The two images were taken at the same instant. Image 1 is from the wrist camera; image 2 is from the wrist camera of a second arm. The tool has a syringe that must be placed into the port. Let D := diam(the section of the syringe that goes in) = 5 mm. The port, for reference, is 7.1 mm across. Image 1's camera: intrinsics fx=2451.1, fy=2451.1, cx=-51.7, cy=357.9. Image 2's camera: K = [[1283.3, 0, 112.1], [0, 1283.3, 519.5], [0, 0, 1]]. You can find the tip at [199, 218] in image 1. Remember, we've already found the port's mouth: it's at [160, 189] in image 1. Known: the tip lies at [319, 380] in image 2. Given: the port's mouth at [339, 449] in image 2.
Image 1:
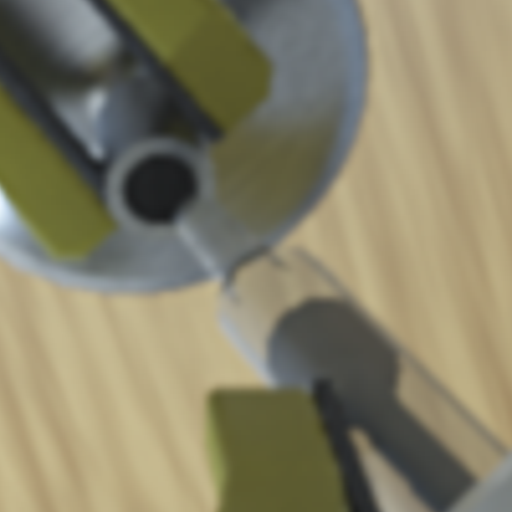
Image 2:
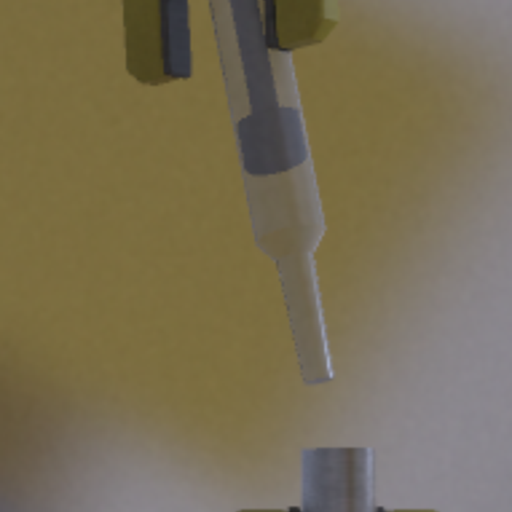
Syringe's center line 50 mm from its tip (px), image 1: [414, 452]
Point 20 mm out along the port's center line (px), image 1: [179, 274]
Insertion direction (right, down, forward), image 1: [0.00, -0.42, 0.91]
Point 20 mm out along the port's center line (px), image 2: [339, 298]
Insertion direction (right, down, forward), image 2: [0.00, 1.00, 0.01]
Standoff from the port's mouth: 9.2 mm
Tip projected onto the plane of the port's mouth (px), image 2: [318, 449]
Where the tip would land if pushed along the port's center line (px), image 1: [189, 181]
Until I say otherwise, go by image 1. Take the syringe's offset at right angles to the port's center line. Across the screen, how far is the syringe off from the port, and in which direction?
2.8 mm to the right
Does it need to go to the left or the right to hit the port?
left
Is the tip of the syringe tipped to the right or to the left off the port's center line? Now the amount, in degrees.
Left, 12.0 deg
